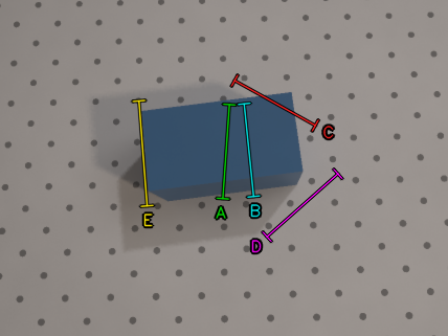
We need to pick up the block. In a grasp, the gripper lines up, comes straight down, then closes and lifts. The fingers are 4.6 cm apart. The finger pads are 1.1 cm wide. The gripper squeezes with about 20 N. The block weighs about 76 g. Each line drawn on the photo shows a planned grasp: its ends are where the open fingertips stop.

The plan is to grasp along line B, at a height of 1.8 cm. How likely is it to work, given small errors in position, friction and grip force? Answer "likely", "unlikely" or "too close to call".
likely
